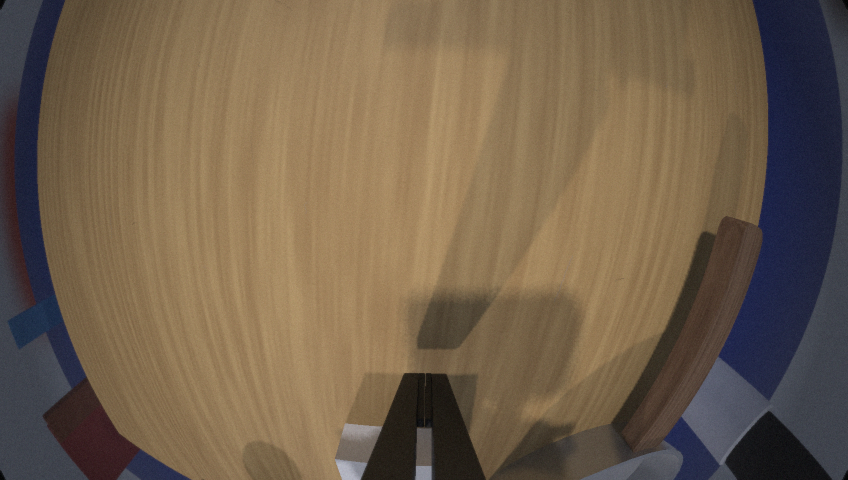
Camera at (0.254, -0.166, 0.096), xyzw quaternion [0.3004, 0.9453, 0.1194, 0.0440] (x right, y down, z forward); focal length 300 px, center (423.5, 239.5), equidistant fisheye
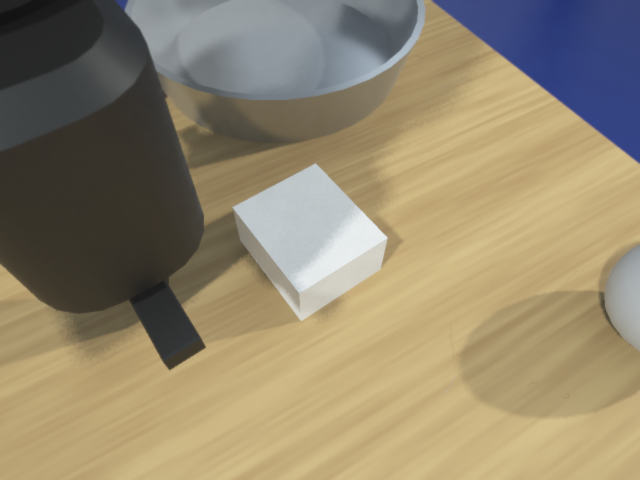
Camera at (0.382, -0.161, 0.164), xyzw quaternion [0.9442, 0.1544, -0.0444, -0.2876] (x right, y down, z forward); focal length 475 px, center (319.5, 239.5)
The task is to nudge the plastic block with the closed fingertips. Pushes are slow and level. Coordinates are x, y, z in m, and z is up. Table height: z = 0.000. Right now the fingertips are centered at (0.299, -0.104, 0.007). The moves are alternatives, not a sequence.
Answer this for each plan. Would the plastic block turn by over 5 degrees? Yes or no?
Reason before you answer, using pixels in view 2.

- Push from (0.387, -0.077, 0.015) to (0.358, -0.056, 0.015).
Center of mass: (308, 239)
Path: (407, 289) to (346, 223)
Looking along the push, its line passes 0.015 m right of the center of mass.
Pushing on the right turns it counterclockwise.
Answer: Yes

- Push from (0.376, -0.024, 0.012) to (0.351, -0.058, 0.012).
Center of mass: (308, 239)
Path: (406, 180) to (326, 227)
The line of the push goes through the center of mass.
That leaves almost no lever to turn it.
Answer: No

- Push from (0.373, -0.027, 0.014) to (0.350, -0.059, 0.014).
Center of mass: (308, 239)
Path: (401, 181) to (324, 226)
The line of the push goes through the center of mass.
That leaves almost no lever to turn it.
Answer: No

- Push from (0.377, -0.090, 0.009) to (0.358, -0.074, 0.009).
Center of mass: (308, 239)
Path: (370, 320) to (330, 268)
The line of the push goes through the center of mass.
That leaves almost no lever to turn it.
Answer: No

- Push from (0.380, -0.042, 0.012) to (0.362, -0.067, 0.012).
Center of mass: (308, 239)
Path: (407, 214) to (346, 252)
Looking along the push, its line passes 0.014 m left of the center of mass.
Pushing on the left turns it clockwise.
Answer: Yes

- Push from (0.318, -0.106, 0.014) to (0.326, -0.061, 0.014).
Center of mass: (308, 239)
Path: (195, 306) to (264, 214)
Looking along the push, its line passes 0.020 m left of the center of mass.
Pushing on the left turns it clockwise.
Answer: Yes
